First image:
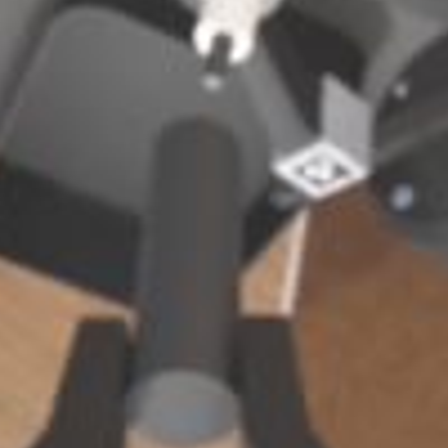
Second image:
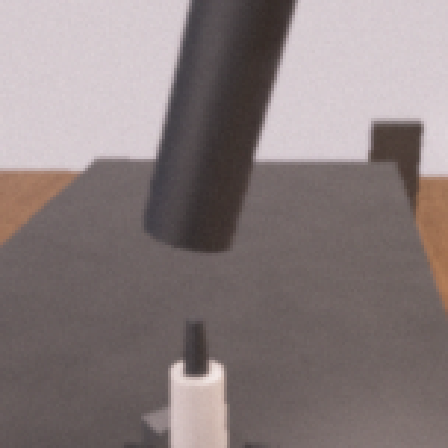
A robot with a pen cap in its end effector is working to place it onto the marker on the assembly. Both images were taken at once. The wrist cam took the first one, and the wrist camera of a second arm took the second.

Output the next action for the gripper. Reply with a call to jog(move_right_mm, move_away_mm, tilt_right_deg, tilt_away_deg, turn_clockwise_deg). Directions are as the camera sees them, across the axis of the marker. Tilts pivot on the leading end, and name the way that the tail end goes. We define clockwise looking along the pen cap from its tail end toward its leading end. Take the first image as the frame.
jog(-0.4, -1.2, -7, 13, 0)
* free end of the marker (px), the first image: x=212, y=82
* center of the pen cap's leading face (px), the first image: x=196, y=152
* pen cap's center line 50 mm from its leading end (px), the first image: x=184, y=373
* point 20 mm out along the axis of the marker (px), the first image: x=190, y=166
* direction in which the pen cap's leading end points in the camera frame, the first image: [-0.02, -0.62, 0.79]
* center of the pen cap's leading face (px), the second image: x=187, y=235
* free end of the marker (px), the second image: x=194, y=318
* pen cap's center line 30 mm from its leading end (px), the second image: x=232, y=47
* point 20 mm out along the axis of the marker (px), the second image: x=191, y=208
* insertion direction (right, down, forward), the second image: [0.00, 0.89, 0.46]
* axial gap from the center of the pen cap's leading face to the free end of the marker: 15.7 mm
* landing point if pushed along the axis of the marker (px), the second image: x=190, y=321
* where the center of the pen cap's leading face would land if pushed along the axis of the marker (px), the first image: x=213, y=87
